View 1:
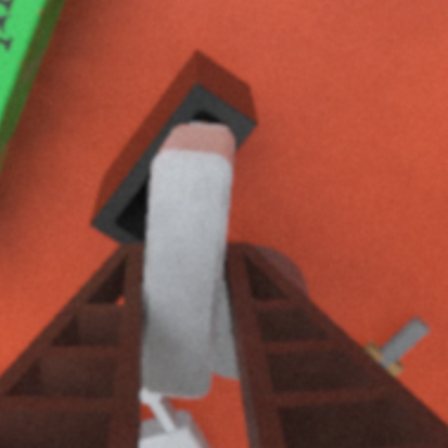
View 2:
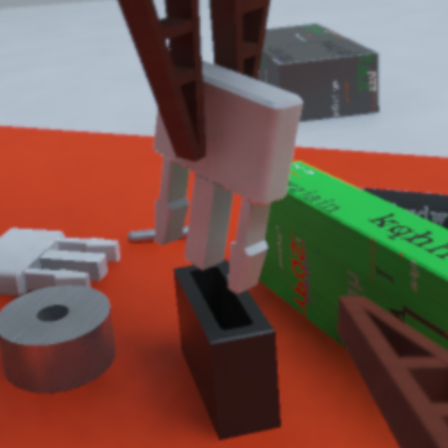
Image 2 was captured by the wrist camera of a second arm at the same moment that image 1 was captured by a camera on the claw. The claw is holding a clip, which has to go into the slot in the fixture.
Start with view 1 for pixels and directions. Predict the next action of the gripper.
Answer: Tilt the clip's tail end 4.3° to the right and 11.6° away from the viewer, pivoting on its leading end. Twist it 31.2° clockwise, as seen from its tail end. Move the clip 6.7 mm to the left and 2.0 mm away from the viewer. Then slide it straight in.

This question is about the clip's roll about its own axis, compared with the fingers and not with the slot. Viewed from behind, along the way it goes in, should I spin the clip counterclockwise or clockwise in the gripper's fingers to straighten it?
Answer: counterclockwise
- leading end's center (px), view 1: (203, 197)
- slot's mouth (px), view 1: (171, 177)
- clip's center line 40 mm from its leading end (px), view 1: (186, 265)
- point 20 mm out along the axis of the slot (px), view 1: (167, 221)
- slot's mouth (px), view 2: (219, 295)
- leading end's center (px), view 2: (203, 261)
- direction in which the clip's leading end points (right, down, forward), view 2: [-0.09, 0.92, 0.38]
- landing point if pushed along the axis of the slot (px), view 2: (208, 308)
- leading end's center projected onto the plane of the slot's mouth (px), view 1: (203, 170)
